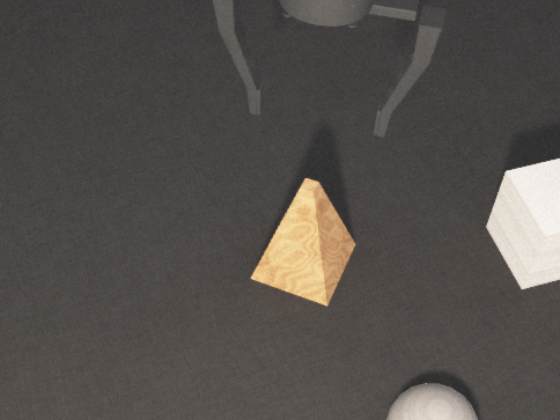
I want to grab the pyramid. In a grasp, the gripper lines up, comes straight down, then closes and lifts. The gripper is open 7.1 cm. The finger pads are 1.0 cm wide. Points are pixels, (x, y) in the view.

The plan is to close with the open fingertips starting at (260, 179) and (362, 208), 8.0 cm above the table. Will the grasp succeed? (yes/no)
yes
